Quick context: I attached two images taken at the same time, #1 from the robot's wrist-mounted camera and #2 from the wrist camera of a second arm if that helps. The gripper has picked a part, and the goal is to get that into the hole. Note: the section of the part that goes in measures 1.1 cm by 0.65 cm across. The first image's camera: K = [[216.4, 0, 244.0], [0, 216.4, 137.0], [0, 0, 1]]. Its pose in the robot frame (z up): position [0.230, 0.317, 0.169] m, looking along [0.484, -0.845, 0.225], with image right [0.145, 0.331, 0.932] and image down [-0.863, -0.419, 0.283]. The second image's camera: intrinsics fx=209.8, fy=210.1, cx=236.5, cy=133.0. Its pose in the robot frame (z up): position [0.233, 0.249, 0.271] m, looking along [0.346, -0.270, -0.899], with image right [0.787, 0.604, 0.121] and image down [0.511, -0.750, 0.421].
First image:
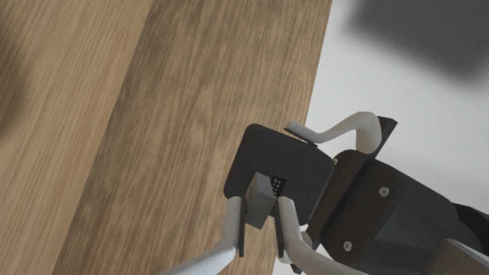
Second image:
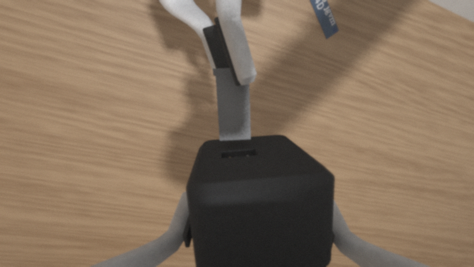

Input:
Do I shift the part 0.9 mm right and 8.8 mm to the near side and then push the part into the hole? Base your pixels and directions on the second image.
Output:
No. Roll the part 4° counterclockwise, as seen from its back end. Then make that move, and slide it straight in.

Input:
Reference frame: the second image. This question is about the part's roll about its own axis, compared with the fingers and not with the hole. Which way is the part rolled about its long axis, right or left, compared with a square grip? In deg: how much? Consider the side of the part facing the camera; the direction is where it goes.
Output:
25° left
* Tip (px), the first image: (257, 184)
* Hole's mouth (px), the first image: (275, 188)
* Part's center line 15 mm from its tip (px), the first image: (258, 198)
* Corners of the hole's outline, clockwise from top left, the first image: (273, 174), (287, 180), (277, 201), (263, 196)
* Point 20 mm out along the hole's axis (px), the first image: (280, 209)
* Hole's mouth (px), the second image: (238, 153)
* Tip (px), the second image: (235, 138)
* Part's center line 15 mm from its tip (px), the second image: (233, 96)
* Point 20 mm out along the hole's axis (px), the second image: (234, 91)
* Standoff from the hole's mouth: 2.9 mm
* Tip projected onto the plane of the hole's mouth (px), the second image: (235, 145)
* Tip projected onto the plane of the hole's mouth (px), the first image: (257, 182)
